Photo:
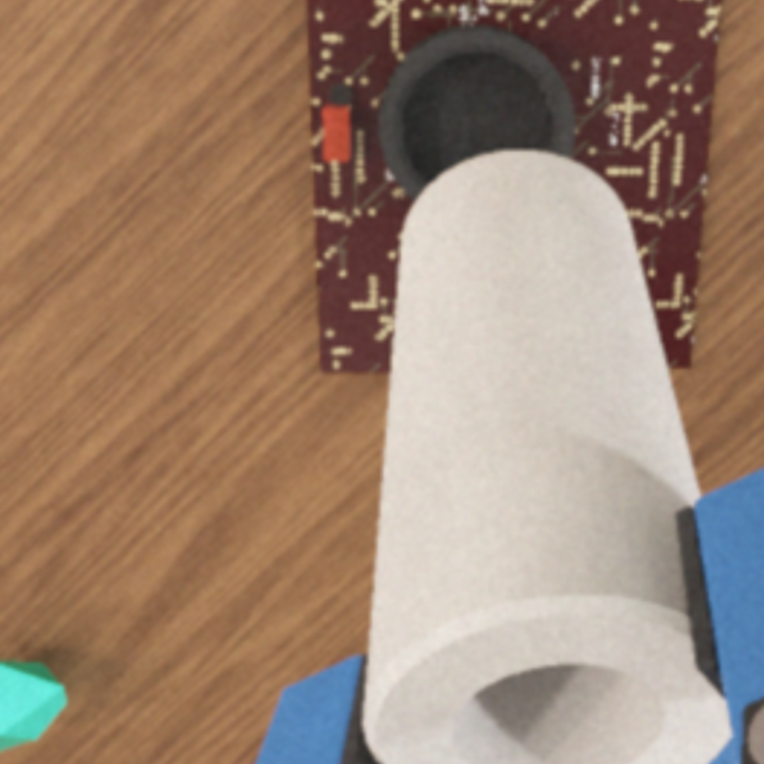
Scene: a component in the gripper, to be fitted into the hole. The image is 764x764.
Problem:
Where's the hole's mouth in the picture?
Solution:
(478, 129)

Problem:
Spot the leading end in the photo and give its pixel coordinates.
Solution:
(517, 252)

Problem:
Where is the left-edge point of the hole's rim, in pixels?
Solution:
(401, 131)

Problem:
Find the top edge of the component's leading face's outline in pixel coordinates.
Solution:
(517, 150)

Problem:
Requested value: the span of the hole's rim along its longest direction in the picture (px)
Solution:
153 px

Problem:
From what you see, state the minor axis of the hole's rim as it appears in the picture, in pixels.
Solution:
150 px

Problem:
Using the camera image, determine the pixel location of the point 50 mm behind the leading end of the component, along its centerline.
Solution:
(544, 558)

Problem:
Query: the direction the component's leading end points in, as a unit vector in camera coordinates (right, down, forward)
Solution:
[-0.08, -0.57, 0.82]

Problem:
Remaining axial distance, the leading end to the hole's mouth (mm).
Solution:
Can't tell exactly from nearly end-on: about 64 to 86 mm. A side view would help.

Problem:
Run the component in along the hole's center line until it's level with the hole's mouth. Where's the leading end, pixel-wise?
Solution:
(488, 141)

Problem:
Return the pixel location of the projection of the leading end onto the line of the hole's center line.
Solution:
(502, 236)

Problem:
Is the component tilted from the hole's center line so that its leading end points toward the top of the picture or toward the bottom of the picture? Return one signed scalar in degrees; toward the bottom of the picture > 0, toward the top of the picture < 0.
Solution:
-17

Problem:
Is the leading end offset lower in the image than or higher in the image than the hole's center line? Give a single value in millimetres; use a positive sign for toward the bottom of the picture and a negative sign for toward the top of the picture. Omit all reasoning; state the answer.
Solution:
2.3

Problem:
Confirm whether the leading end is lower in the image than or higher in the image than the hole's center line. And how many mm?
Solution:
lower, 2.3 mm

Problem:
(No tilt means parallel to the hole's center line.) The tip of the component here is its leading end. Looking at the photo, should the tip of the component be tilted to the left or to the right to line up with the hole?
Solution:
To the left.
